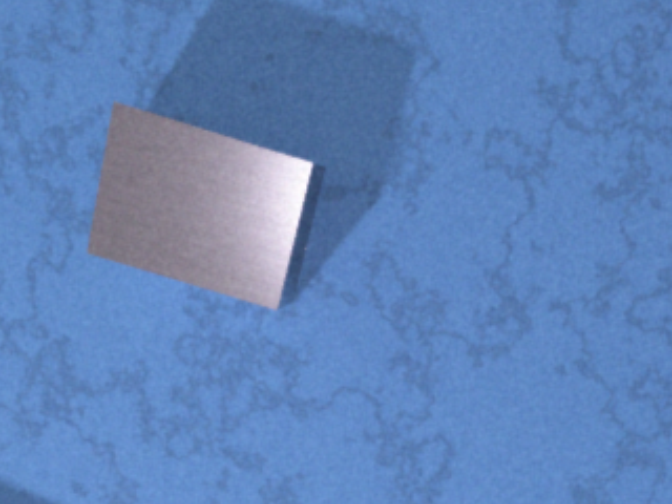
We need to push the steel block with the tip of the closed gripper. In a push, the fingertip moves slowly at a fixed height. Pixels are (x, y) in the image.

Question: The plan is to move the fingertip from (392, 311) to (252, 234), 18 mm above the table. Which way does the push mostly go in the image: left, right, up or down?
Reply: left

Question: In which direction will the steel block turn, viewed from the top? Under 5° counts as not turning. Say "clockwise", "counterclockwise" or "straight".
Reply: straight
